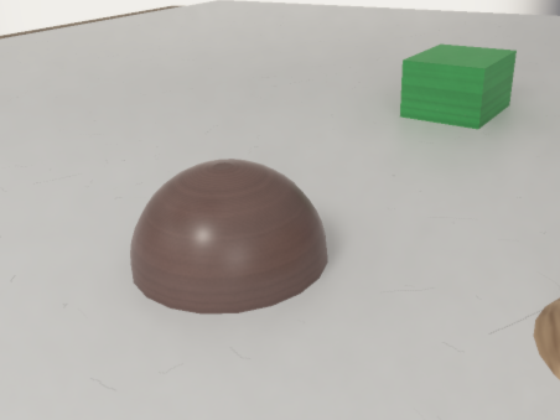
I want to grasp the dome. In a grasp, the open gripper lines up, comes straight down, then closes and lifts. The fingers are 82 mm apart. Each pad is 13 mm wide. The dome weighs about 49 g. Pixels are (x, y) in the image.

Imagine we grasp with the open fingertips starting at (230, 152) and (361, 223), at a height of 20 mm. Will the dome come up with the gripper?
No
